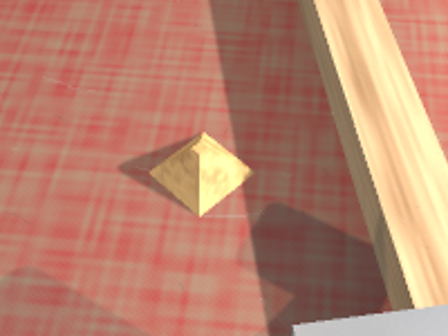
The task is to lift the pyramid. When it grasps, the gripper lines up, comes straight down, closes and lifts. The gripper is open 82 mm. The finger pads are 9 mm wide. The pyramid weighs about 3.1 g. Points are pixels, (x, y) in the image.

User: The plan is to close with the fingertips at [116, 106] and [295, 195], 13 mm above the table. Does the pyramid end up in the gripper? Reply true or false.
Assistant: false
